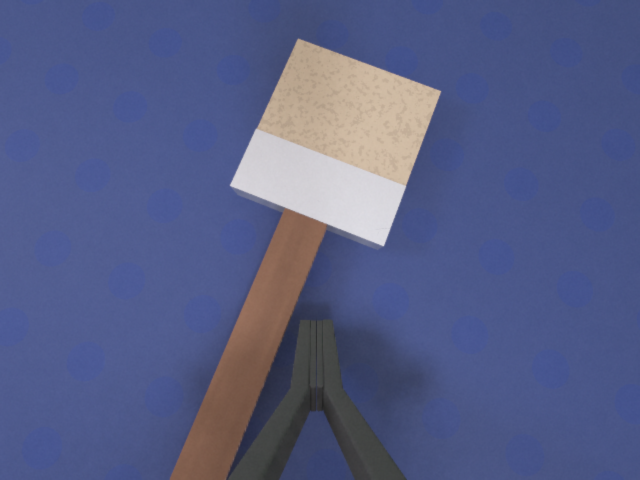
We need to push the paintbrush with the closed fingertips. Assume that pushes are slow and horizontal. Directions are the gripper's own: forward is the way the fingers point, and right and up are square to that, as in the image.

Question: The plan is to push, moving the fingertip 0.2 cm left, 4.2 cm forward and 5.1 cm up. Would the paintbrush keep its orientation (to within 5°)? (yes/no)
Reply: yes
